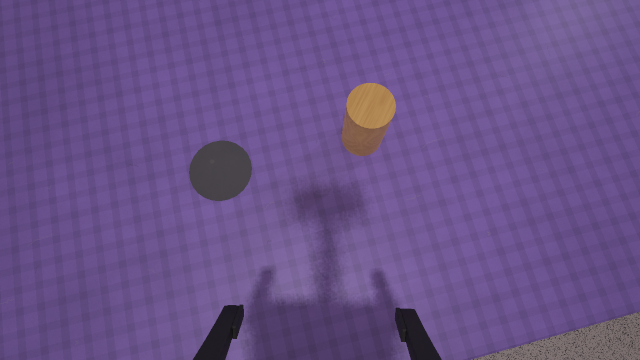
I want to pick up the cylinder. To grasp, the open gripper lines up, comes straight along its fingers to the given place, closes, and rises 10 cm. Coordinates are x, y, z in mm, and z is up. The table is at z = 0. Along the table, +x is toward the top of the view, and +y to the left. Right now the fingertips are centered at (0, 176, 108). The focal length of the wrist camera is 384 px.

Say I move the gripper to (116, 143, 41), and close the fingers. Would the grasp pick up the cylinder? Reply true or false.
true

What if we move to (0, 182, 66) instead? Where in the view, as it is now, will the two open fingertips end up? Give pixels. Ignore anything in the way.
(249, 302) and (371, 305)

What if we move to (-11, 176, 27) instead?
(267, 316) and (372, 318)

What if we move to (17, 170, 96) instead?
(264, 271) and (401, 273)

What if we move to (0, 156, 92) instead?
(292, 306) and (430, 309)
